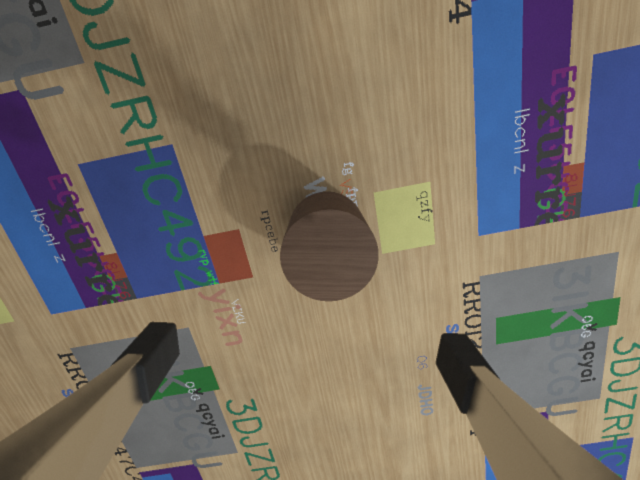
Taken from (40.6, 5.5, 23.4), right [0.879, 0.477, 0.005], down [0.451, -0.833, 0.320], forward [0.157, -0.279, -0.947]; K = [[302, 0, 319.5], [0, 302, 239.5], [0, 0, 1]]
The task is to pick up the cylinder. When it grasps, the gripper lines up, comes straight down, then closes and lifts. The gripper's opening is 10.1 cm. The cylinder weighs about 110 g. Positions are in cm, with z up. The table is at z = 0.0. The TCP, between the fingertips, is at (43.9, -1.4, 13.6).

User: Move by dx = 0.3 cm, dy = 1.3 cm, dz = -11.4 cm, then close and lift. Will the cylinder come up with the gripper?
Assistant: Yes.
